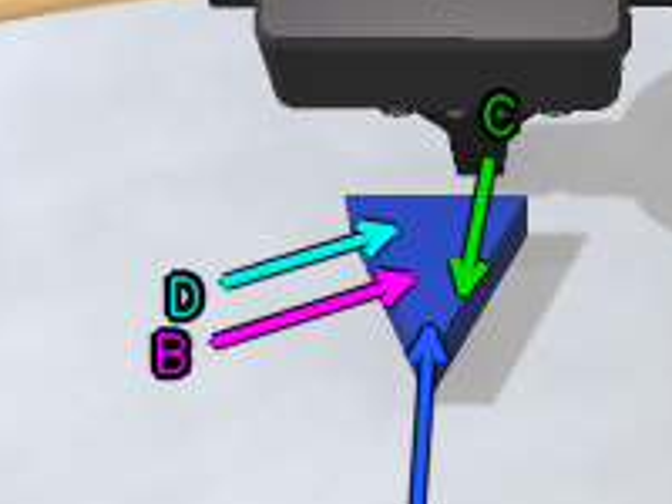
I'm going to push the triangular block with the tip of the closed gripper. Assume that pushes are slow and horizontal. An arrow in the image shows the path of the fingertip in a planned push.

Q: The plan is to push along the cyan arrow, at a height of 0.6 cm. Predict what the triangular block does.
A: It slides, and turns clockwise by about 30° (seen from above).
